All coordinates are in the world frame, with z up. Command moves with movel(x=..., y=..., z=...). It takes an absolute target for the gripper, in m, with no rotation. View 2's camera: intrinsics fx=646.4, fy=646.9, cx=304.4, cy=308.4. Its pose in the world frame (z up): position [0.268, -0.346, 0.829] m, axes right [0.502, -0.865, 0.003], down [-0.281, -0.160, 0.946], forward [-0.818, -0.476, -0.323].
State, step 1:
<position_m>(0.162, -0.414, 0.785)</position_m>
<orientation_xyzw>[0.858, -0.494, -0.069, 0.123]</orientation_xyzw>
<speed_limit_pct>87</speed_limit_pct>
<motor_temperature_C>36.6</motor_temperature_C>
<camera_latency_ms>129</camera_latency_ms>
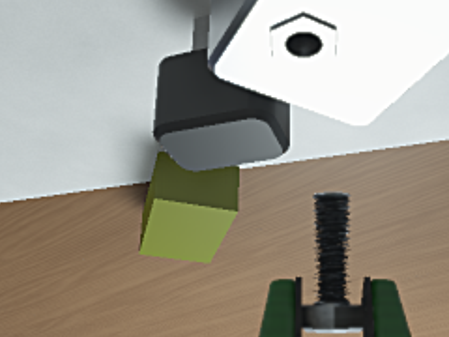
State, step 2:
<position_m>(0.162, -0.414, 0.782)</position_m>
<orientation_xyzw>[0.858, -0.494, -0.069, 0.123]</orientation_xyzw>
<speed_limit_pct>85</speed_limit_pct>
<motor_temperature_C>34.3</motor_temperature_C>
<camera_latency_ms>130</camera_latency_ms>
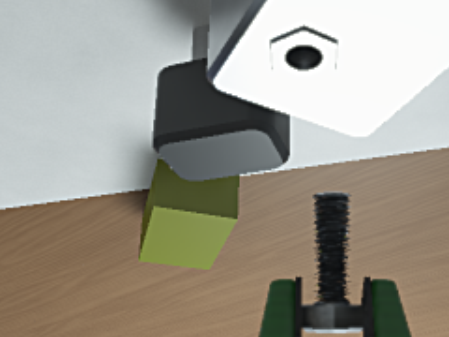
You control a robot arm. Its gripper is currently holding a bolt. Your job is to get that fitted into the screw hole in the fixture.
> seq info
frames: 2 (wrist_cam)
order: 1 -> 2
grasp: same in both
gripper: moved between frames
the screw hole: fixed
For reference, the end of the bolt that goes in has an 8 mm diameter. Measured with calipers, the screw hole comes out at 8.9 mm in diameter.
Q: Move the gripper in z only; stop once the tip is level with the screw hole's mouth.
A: movel(x=0.162, y=-0.414, z=0.747)

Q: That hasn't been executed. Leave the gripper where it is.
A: movel(x=0.162, y=-0.414, z=0.782)

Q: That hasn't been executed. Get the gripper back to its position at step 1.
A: movel(x=0.162, y=-0.414, z=0.785)
